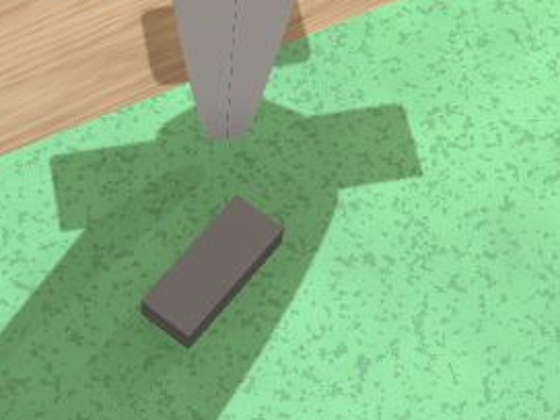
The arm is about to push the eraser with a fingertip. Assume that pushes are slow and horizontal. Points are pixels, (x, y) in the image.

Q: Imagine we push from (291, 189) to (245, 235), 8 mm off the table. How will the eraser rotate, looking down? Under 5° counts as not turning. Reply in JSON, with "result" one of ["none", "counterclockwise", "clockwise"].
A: {"result": "none"}
